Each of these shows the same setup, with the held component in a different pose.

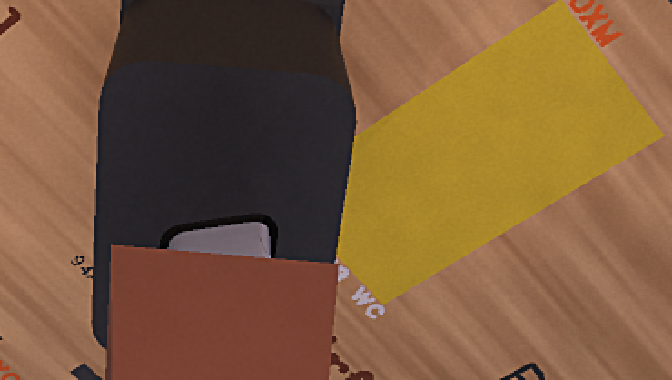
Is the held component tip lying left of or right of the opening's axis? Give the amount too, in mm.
0.0 mm

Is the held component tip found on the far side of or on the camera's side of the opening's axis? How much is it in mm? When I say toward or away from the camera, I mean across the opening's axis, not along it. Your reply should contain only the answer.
0.7 mm to the camera's side

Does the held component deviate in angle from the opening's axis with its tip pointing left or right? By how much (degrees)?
0°
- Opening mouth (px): [214, 280]
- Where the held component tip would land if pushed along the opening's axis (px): [214, 277]

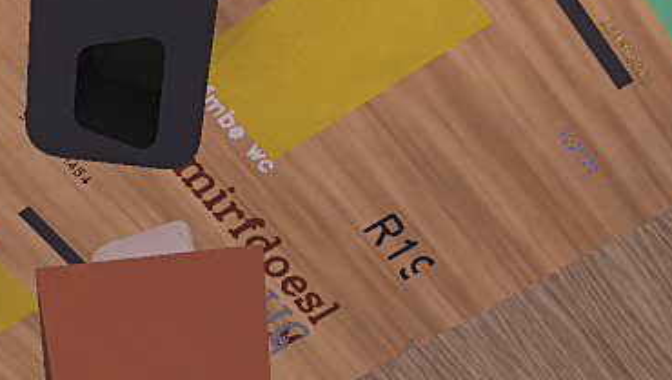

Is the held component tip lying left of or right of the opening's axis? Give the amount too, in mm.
12.4 mm right

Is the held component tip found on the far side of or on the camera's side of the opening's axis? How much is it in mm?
3.8 mm to the far side

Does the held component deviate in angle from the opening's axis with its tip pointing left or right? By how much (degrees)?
10° left
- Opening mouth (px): [118, 91]
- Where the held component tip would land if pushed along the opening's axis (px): [167, 115]

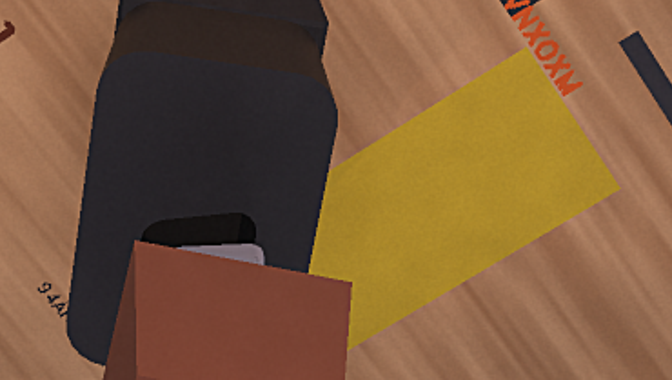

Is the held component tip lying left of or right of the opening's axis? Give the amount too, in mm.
2.0 mm right

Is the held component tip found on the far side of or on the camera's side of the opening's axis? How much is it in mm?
0.8 mm to the far side

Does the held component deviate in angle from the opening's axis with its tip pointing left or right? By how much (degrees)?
1° left
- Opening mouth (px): [191, 281]
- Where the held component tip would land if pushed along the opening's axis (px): [202, 286]

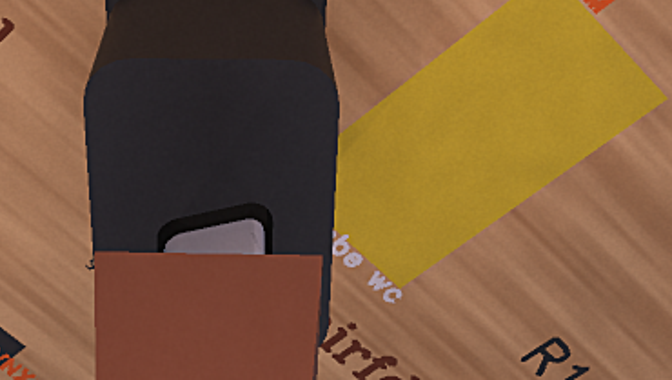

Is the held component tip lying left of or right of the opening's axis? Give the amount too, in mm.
0.0 mm

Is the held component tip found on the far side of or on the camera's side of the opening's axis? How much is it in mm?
0.0 mm

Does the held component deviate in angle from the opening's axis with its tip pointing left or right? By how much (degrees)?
0°
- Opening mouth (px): [214, 272]
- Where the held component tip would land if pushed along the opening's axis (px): [214, 272]

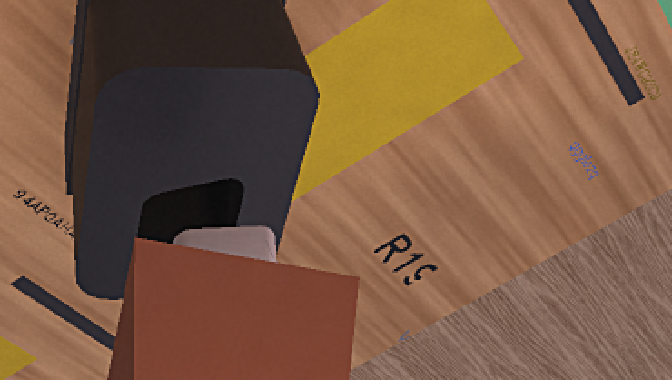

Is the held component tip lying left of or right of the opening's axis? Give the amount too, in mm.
3.4 mm right

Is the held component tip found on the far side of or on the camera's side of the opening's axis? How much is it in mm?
11.5 mm to the camera's side

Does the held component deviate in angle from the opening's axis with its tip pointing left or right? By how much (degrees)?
10° right
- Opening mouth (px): [186, 232]
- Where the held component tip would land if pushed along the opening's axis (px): [196, 189]

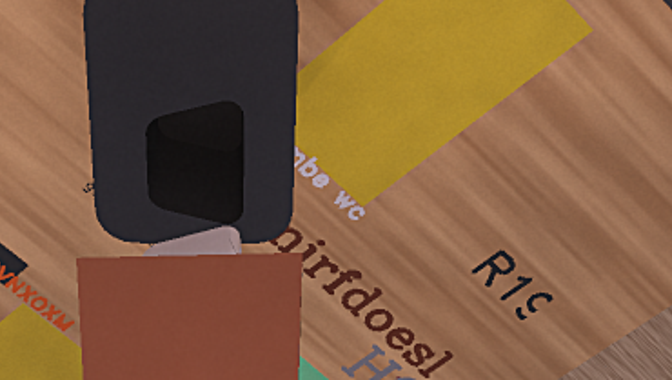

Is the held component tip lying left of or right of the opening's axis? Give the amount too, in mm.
0.7 mm right

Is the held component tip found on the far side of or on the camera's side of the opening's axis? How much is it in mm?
5.0 mm to the far side

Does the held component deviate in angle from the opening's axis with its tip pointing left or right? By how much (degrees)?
3° left
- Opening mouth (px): [195, 163]
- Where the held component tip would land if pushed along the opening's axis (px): [197, 184]

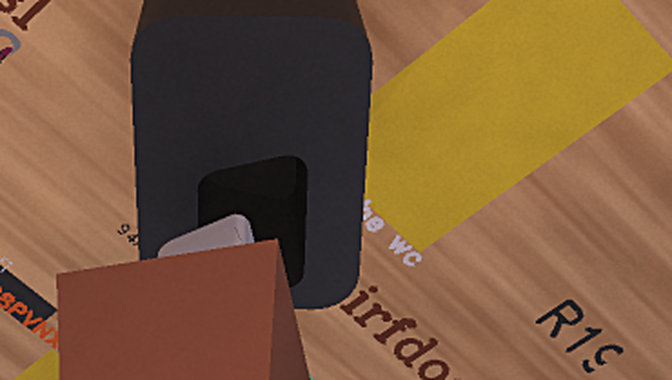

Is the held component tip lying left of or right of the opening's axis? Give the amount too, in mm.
6.5 mm left

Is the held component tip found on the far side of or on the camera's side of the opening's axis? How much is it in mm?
3.0 mm to the far side

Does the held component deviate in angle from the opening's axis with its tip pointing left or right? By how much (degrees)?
0°
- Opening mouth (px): [251, 223]
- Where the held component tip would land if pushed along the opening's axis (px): [216, 235]

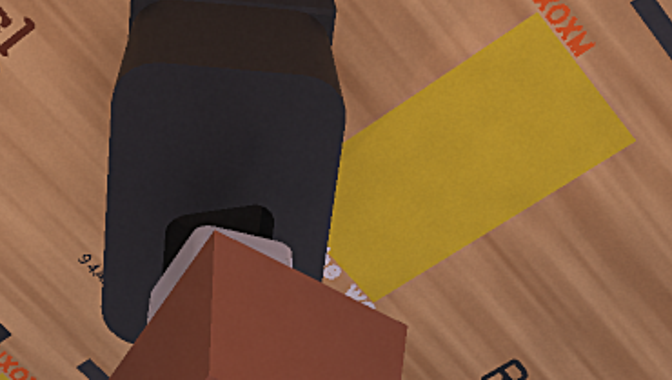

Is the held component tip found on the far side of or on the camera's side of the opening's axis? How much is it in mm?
7.2 mm to the camera's side

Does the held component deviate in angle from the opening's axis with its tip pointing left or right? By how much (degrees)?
0°
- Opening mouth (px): [215, 268]
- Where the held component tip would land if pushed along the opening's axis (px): [216, 236]
